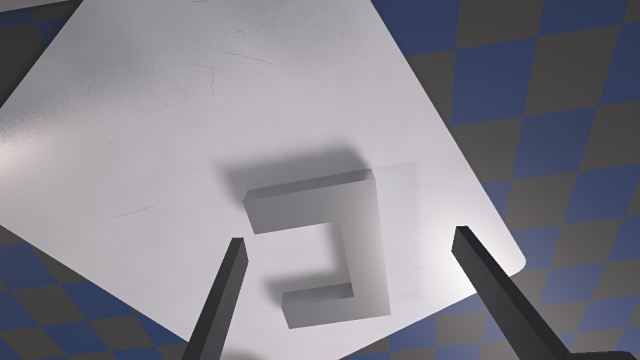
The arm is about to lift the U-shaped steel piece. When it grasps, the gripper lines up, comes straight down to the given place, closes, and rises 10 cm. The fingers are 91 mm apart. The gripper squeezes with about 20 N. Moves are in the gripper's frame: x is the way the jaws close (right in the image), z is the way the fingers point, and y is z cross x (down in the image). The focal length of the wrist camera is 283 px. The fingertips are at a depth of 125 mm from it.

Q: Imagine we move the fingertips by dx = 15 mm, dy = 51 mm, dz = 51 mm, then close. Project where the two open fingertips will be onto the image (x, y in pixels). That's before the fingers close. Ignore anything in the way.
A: [297, 255] and [430, 248]

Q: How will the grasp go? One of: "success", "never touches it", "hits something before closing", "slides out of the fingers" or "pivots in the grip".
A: success
